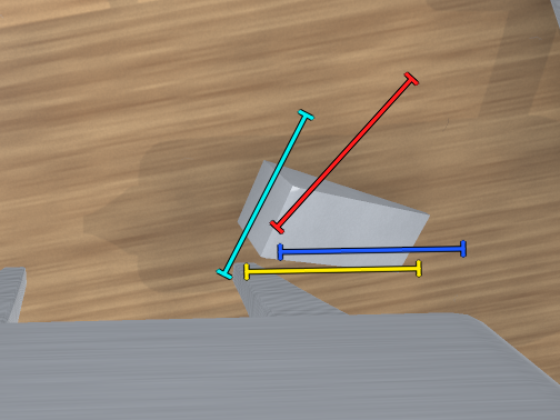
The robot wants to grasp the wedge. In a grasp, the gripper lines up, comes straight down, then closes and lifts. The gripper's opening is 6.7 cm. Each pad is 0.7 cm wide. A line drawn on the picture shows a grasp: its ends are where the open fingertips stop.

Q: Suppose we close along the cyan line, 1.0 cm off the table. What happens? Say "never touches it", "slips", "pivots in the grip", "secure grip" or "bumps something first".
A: secure grip
